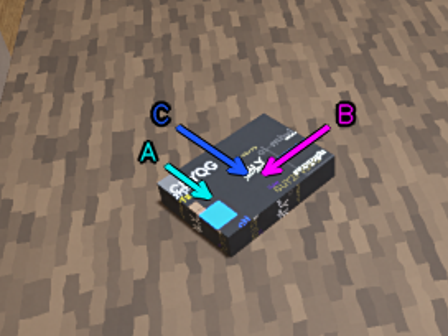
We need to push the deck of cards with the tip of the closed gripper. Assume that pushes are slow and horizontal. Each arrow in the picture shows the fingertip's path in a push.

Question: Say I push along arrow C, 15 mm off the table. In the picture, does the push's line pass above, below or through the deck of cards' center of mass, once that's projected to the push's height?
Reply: Through it

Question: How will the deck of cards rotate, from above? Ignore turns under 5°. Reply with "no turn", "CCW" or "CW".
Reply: no turn
